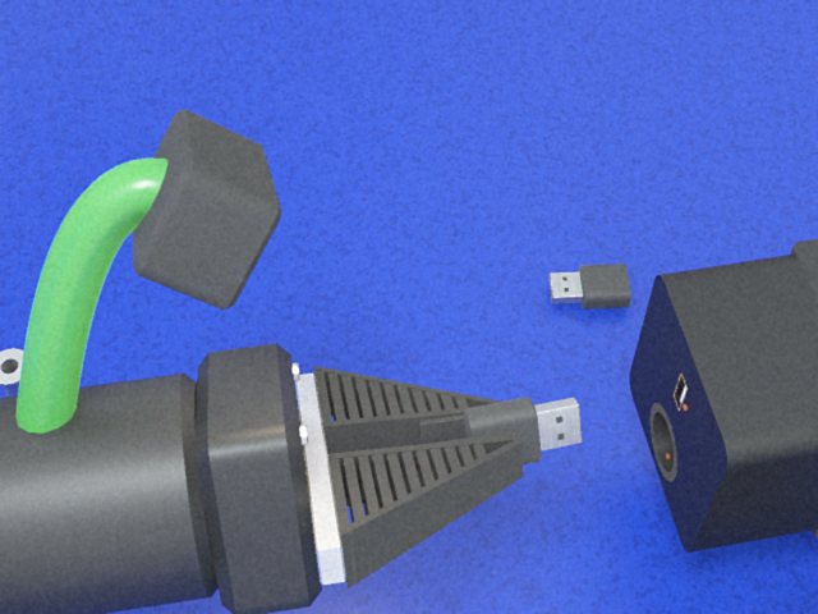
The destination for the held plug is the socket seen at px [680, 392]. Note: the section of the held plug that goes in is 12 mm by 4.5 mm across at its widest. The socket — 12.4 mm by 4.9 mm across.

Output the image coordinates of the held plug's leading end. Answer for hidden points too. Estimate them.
(578, 419)
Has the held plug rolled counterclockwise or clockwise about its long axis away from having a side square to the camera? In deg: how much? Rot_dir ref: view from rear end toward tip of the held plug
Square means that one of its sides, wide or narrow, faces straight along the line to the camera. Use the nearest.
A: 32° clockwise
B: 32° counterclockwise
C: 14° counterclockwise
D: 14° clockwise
A
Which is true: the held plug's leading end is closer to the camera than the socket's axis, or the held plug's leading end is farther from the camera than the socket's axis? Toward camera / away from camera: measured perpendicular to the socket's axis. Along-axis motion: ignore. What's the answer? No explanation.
Closer
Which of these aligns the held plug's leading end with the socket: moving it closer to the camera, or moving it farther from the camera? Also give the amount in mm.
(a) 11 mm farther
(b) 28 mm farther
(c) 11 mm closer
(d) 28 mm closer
b
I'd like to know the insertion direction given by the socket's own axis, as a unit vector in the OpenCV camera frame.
[0.98, -0.15, 0.10]
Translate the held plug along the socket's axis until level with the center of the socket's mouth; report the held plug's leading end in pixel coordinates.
(712, 397)
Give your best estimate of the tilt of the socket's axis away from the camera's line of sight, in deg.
73°
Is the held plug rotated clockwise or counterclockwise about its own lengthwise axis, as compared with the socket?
Counterclockwise
